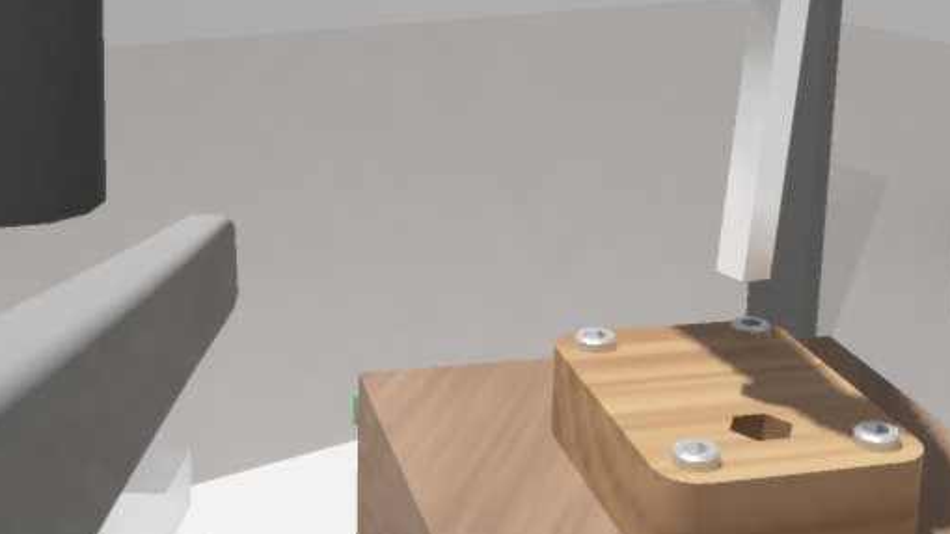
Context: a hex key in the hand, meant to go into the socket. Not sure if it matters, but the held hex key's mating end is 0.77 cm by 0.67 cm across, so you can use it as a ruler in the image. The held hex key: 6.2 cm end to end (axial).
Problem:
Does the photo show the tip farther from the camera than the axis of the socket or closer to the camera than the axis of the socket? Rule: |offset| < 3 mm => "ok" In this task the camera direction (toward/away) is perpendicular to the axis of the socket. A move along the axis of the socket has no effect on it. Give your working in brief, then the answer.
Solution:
Tip at [743, 271], socket at [761, 426]
Gap along the axis ≈ 16.4 mm
Pushed straight in, it lands at [734, 392]
Its miss has a component of 31.8 px farther from the camera
Scale that way ≈ 3.17 px/mm
Offset = 31.8 / 3.17 = 10.0 mm
=> Farther
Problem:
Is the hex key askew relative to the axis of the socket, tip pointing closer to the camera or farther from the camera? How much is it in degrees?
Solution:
Farther, 8°
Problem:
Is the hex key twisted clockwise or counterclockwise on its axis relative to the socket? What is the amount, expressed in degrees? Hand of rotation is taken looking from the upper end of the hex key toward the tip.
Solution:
Counterclockwise, 6°
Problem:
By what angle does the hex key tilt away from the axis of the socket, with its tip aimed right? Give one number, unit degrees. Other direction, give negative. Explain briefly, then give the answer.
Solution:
Tip at [743, 271]
30 mm back along its center line: [773, 47]
If it were straight, that would be at [758, 38]
The difference has a component of 15.3 px right
At about 8.3 px/mm, that's 15.3 / 8.3 = 1.8 mm
Its upper end leans asin(1.8 / 30) = 3° that way, so its tip points left
=> -3
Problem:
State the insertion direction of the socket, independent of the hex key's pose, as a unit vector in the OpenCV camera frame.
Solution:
[-0.04, 0.98, 0.20]
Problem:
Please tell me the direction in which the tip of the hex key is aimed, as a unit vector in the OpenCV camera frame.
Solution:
[-0.09, 0.94, 0.34]
